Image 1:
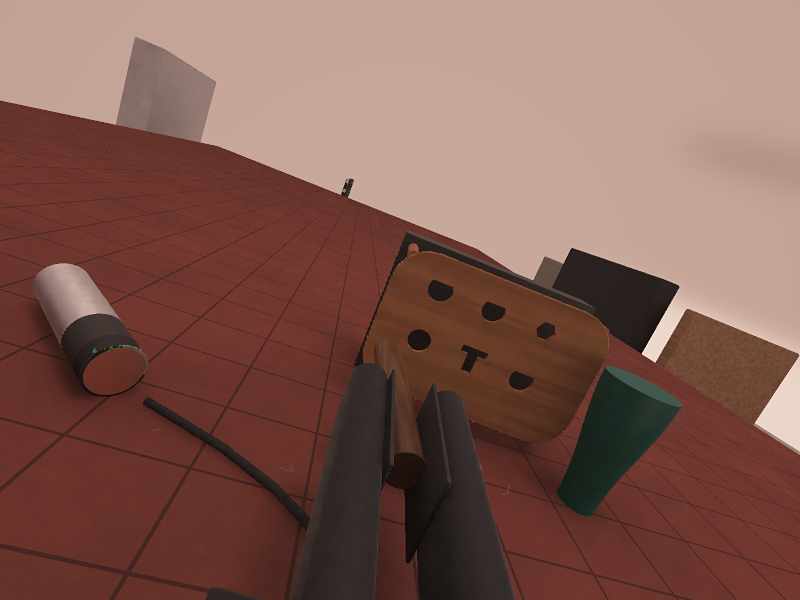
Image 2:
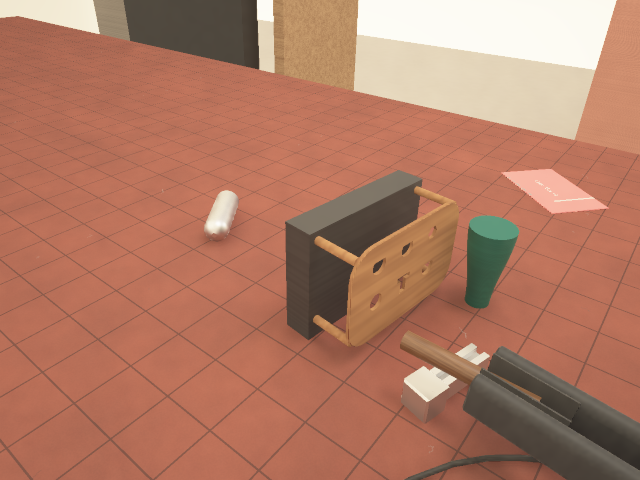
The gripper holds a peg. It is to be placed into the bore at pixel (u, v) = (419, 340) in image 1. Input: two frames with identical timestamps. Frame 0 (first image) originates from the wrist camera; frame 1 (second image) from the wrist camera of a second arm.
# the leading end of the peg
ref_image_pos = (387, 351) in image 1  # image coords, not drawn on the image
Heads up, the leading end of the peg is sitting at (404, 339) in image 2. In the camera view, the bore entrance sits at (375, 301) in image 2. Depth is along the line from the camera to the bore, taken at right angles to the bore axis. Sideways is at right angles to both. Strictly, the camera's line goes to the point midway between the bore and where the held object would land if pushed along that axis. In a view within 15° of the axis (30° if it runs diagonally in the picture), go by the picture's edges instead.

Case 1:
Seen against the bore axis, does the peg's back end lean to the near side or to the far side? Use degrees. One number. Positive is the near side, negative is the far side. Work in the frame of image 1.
-4
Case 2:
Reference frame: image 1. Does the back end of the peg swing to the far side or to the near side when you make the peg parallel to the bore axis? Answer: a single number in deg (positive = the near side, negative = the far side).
4
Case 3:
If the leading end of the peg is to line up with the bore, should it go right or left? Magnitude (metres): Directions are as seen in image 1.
0.0124 m right
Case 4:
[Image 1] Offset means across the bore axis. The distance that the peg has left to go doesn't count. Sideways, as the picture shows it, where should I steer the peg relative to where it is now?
Further right
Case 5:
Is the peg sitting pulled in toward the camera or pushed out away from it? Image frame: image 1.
Pulled in toward the camera, 5.0 mm.
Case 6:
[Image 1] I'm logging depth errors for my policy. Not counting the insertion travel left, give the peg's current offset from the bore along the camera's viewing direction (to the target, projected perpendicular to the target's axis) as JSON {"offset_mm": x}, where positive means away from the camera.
{"offset_mm": -5.0}
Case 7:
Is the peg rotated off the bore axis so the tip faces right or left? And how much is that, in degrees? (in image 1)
7° left
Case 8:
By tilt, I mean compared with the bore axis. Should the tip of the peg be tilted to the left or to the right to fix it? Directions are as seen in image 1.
The tip should be tilted to the right.
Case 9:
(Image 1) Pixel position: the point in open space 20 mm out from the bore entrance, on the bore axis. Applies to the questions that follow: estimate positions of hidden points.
(419, 357)
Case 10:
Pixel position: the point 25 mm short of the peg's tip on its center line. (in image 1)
(392, 384)
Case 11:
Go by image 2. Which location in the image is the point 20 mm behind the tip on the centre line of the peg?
(441, 358)
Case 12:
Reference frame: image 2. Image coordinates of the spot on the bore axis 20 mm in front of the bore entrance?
(405, 319)
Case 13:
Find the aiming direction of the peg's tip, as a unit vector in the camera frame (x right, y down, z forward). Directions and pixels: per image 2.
[-0.79, -0.34, 0.50]
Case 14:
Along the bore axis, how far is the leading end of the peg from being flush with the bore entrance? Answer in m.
0.0295 m
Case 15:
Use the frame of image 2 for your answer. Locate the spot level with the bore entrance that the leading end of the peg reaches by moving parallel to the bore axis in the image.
(360, 311)
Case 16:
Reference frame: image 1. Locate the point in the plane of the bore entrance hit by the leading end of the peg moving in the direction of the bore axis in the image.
(391, 327)
